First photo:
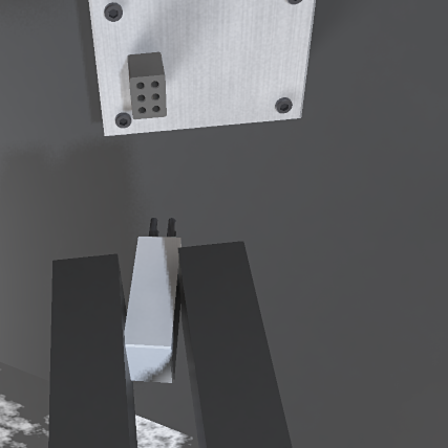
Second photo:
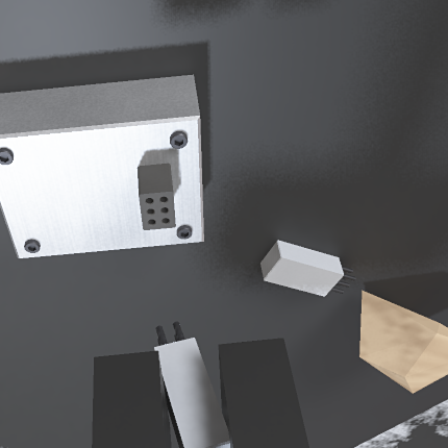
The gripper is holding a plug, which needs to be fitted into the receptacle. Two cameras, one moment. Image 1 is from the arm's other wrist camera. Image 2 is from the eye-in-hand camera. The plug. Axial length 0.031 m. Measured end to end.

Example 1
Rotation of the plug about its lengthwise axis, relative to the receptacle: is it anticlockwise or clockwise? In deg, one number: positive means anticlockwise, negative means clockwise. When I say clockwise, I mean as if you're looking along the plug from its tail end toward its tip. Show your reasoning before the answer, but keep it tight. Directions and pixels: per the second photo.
Across its tip, its midline runs from (158, 340) to (179, 334)
Matched to the receptacle, that would run from (158, 339) to (179, 334)
So it's rolled about 1° anticlockwise
So: 1
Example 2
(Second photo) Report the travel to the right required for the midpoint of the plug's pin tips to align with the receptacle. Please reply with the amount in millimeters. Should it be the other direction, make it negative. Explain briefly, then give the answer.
Tip at (169, 337), receptacle at (157, 211)
Gap along the axis ≈ 42.7 mm
Pushed straight in, it lands at (158, 198)
Its miss has a component of 1.3 px to the right
Scale that way ≈ 4.07 px/mm
Offset = 1.3 / 4.07 = 0.3 mm
So: -0.3
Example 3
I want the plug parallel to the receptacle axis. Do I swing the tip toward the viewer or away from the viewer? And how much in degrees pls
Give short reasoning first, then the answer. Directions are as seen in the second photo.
If it were straight, the plug would be seen about 52° from end-on
It's seen about 49° from end-on
Its tail end leans 52 - 49 = 3° toward the viewer, so its tip points away from the viewer
So: toward, 3 degrees
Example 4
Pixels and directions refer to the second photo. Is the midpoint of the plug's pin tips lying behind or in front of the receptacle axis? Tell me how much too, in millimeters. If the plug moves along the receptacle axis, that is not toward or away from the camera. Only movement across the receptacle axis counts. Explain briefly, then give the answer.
The second photo: tip at (169, 337), receptacle at (157, 211)
The first photo: tip at (164, 232), receptacle at (148, 97)
Let g be the gap along the axis, d the offset away from the second photo's camera, and s the offset to the right in the second photo
s ≈ 0.3 mm
In the second photo it looks 25.4 mm out along the axis: 0.67 g + 0.75 d = 25.4
In the first photo it looks 26.7 mm out along the axis: 0.54 g - 0.84 d - 0.07 s = 26.7
Solving: g = 42.8 mm, d = -4.3 mm
So: in front, 4.3 mm
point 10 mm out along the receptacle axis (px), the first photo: (151, 121)
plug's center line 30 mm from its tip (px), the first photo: (149, 362)
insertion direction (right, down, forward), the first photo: [-0.04, -0.68, 0.73]
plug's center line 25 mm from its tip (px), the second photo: (202, 438)
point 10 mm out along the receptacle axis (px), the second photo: (159, 239)
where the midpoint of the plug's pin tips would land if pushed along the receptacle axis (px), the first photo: (147, 112)
